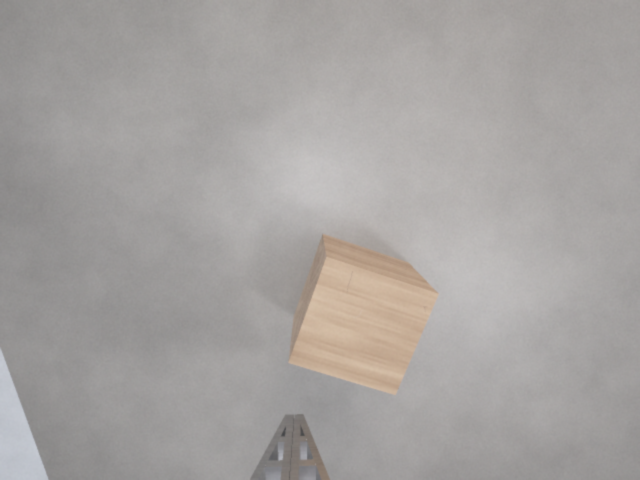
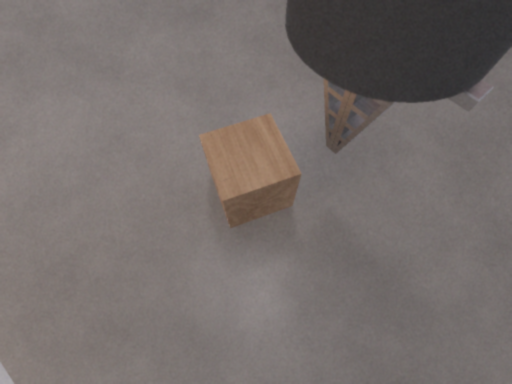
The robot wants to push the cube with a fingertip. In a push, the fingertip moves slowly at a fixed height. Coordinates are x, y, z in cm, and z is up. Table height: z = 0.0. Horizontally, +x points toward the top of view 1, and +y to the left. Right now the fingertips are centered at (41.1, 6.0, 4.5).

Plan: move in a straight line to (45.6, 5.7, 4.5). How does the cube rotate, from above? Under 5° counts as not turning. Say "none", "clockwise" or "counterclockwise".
clockwise

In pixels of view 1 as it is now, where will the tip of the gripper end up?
(300, 332)

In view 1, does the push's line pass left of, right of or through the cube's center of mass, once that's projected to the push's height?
Left of it

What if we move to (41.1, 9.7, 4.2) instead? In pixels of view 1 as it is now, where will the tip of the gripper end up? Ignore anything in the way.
(216, 418)

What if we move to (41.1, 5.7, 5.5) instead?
(300, 438)

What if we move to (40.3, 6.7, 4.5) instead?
(279, 437)
